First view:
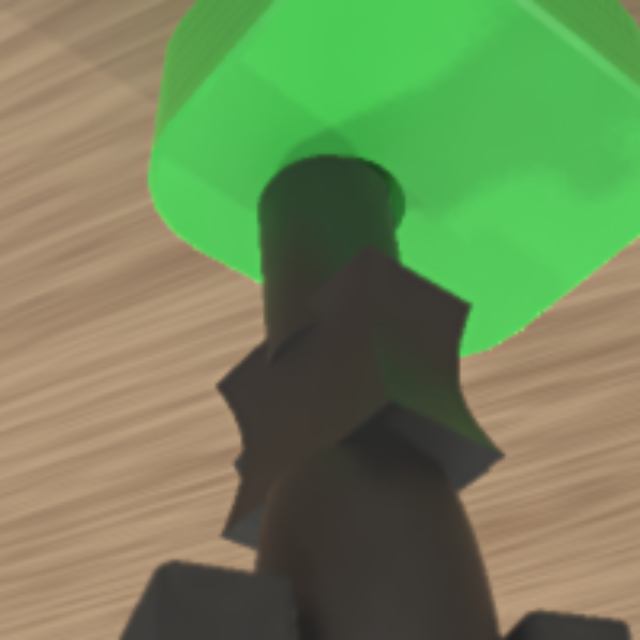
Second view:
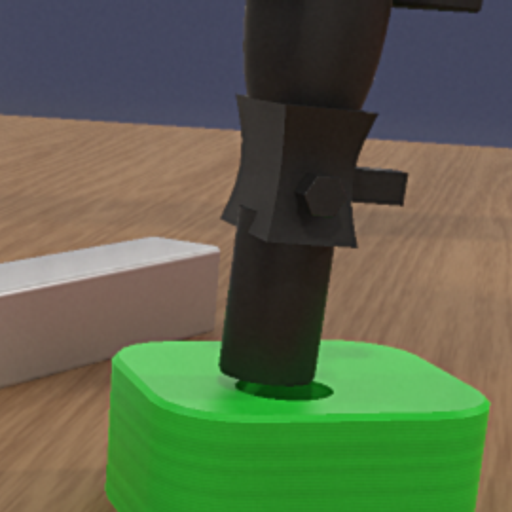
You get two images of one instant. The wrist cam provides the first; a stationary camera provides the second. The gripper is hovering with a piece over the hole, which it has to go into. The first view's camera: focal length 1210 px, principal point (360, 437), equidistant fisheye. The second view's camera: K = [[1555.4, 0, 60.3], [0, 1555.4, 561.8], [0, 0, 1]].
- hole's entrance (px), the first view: (339, 208)
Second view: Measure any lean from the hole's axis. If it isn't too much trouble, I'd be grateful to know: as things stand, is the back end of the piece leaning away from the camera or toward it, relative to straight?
Away
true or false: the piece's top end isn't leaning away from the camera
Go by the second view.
false
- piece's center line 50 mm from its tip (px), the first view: (374, 623)
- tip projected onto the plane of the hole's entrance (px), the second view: (264, 387)
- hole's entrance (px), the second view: (284, 388)
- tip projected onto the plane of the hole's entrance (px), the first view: (323, 192)
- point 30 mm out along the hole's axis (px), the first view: (350, 421)
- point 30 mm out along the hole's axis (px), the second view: (303, 176)
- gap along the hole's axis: 1.8 mm
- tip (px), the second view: (265, 375)
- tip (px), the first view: (323, 203)
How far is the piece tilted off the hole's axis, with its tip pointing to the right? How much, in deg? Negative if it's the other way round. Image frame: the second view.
-3
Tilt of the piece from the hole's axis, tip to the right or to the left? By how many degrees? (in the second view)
left, 3 degrees
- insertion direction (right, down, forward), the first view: [-0.04, -0.77, 0.63]
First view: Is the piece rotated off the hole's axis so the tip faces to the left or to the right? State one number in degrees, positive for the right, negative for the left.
-3
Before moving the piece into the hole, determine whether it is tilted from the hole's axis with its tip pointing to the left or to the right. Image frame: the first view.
left
